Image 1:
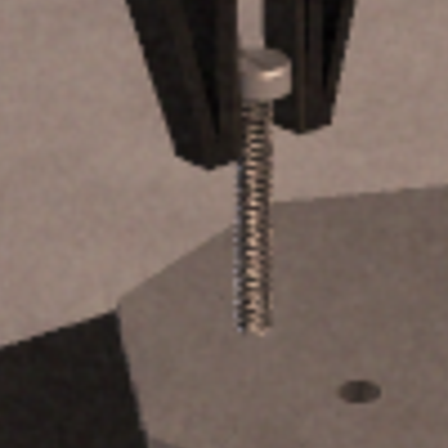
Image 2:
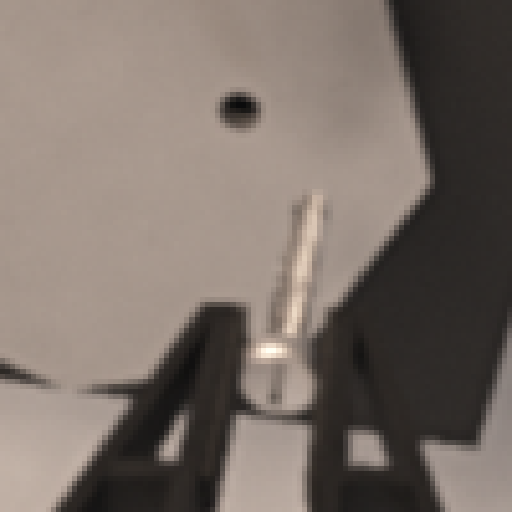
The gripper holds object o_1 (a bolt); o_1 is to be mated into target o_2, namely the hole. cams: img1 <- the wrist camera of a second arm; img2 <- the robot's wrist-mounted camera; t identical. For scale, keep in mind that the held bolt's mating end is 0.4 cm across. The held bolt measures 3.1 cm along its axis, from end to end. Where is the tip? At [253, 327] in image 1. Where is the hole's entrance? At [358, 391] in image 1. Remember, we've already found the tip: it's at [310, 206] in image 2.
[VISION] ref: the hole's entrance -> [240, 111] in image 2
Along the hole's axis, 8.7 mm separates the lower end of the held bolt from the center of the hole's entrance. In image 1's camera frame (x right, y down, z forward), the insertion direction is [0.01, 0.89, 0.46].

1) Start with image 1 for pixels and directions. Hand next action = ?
Shift the bolt 11.2 mm to the right and 0.7 mm further from the camera. Then push it straight in.
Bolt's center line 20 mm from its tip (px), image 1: [253, 158]
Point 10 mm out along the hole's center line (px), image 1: [358, 311]
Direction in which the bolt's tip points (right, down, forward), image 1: [-0.02, 0.88, 0.47]
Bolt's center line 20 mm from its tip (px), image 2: [290, 313]
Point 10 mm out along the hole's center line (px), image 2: [228, 157]
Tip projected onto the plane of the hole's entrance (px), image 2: [317, 165]
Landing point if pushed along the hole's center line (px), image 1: [256, 397]
